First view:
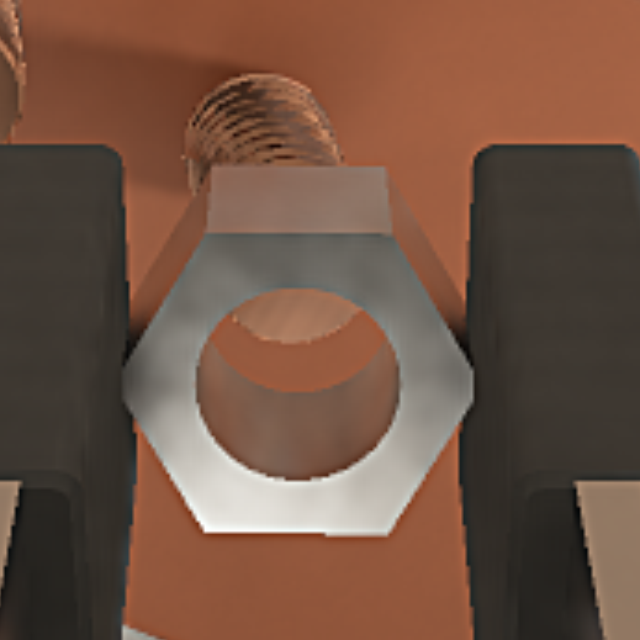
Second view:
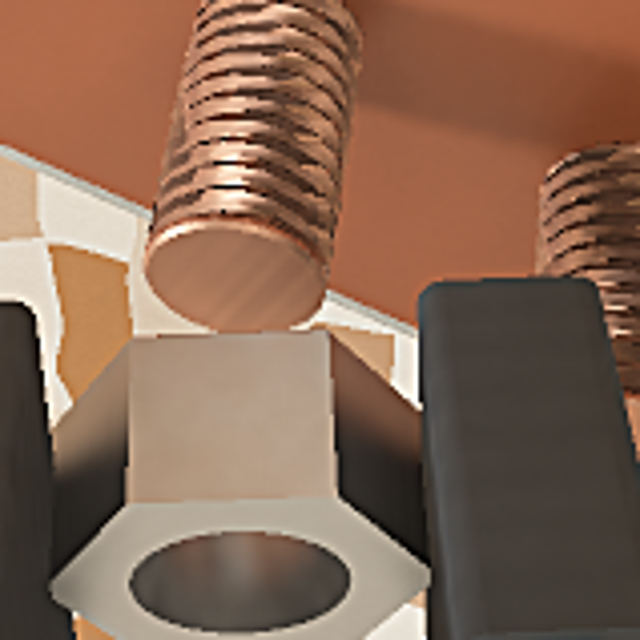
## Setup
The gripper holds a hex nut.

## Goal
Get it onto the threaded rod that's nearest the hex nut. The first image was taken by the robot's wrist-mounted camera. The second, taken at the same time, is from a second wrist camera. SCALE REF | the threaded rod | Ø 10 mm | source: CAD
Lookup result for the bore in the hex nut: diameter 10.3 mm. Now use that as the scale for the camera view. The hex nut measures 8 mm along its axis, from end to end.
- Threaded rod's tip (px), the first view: (298, 270)
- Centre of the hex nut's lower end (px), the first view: (297, 303)
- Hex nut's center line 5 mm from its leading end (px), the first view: (297, 349)
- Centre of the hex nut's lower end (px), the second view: (237, 416)
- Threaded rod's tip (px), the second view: (233, 283)
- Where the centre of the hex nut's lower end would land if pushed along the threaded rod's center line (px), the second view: (256, 304)
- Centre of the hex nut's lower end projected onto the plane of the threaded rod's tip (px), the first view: (279, 244)

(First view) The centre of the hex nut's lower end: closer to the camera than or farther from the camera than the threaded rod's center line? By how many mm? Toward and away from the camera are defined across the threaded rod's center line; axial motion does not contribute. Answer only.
1.9 mm closer

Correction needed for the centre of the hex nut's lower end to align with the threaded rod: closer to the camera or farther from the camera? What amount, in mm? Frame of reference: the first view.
1.9 mm farther

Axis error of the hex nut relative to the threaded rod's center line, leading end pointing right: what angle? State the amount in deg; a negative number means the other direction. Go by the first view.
8.1

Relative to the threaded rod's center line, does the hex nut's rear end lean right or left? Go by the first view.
Left

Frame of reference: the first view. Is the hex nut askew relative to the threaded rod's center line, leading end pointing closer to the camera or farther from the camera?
Farther

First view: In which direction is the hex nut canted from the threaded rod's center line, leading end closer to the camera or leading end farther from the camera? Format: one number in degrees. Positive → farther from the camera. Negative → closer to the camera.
5.5
